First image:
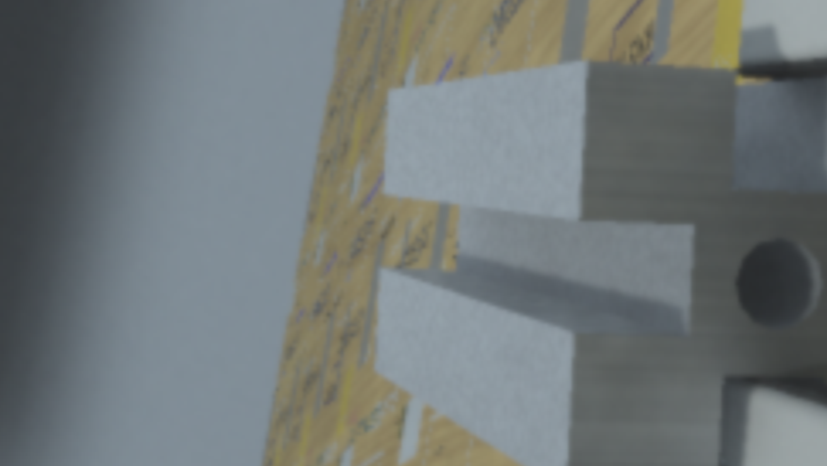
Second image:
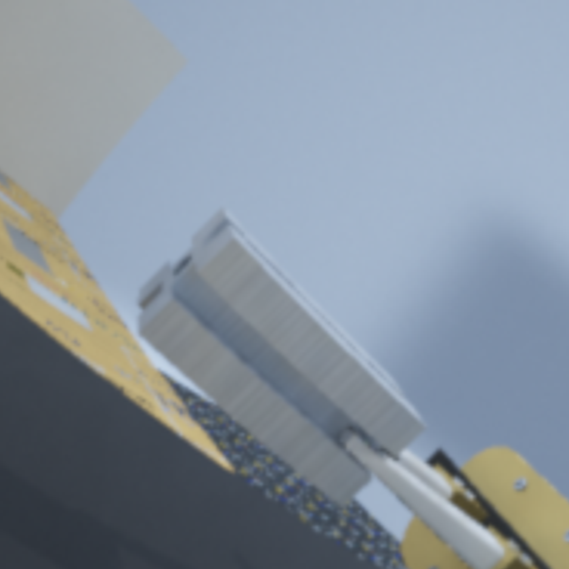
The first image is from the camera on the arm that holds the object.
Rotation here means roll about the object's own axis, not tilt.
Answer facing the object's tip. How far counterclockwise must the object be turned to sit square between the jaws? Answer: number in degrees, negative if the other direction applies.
+3
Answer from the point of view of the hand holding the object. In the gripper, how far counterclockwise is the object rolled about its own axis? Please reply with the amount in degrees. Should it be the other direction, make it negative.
+3
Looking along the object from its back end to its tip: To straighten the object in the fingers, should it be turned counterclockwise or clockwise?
clockwise
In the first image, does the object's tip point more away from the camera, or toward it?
away
